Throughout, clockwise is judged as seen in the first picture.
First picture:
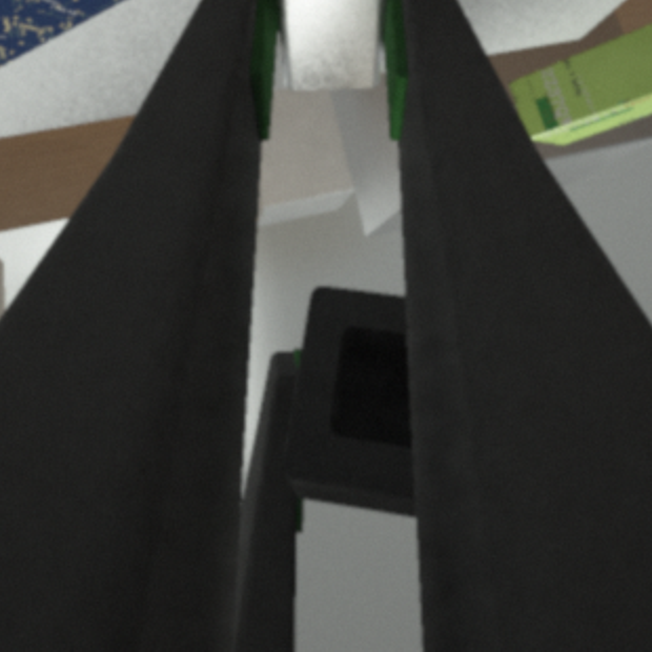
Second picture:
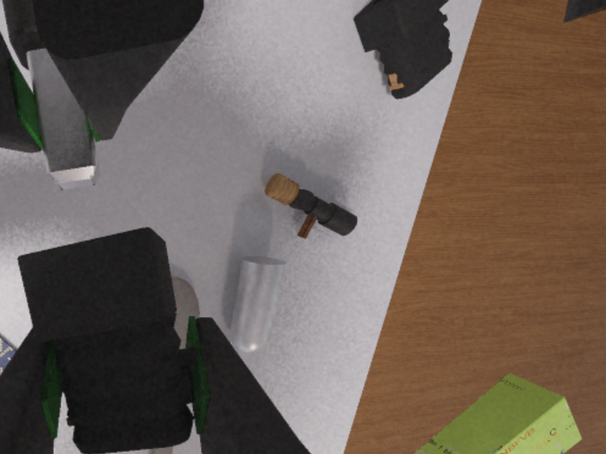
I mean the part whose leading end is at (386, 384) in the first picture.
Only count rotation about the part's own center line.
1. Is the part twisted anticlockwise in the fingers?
No

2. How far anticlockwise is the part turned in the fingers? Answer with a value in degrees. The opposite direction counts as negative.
-11.6
